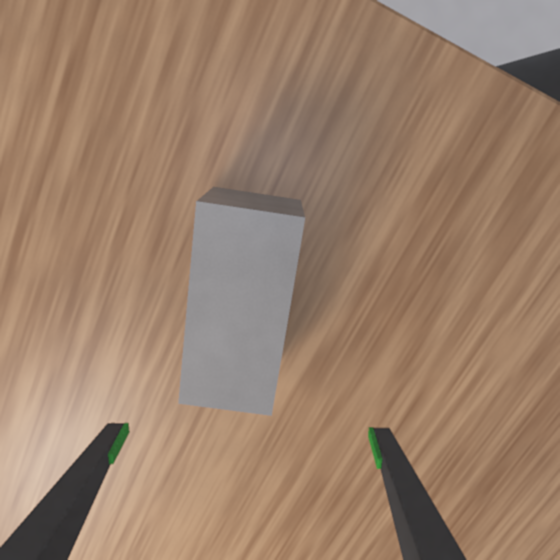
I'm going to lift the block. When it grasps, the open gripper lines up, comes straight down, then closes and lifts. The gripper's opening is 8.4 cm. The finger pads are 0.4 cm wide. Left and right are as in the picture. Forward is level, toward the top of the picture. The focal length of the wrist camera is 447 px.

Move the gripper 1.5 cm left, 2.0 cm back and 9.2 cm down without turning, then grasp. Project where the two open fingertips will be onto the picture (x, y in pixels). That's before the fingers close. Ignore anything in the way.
(160, 353) and (309, 356)

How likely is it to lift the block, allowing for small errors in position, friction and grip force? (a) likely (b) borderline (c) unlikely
a

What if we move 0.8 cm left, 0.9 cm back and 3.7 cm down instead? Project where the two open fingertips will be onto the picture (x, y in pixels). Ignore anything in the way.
(140, 391) and (332, 394)

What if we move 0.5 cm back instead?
(131, 437) and (367, 441)

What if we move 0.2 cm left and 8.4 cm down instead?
(178, 326) and (336, 328)

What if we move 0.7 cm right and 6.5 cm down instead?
(186, 342) and (357, 345)

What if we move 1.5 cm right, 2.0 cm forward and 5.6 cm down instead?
(198, 313) and (382, 316)

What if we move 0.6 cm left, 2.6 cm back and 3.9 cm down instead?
(149, 420) and (334, 424)

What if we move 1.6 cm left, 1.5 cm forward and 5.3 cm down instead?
(129, 325) and (314, 329)
